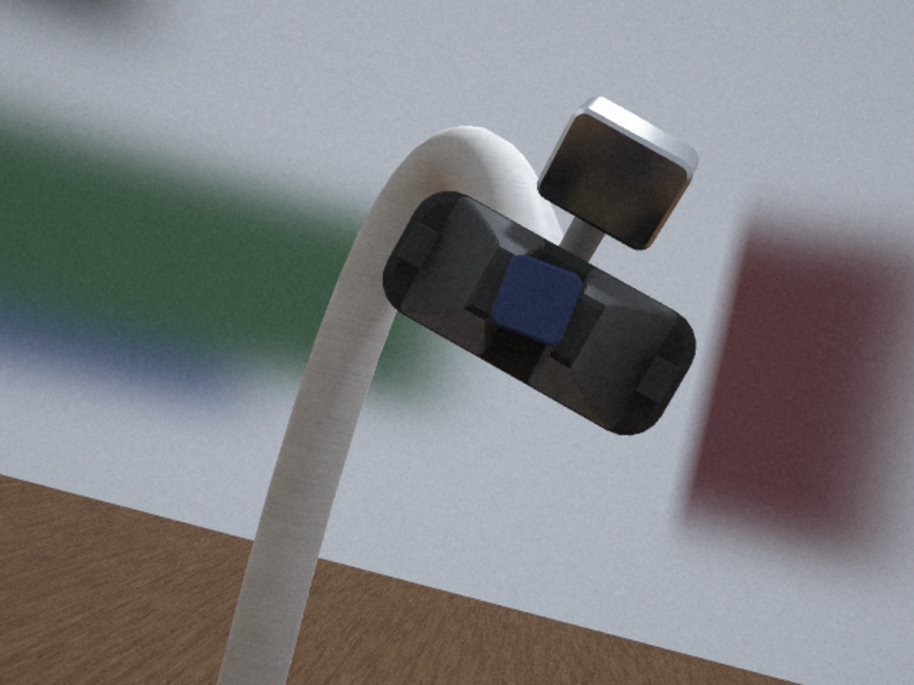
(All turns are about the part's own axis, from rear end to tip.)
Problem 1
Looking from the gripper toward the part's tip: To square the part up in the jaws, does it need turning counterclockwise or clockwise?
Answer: counterclockwise
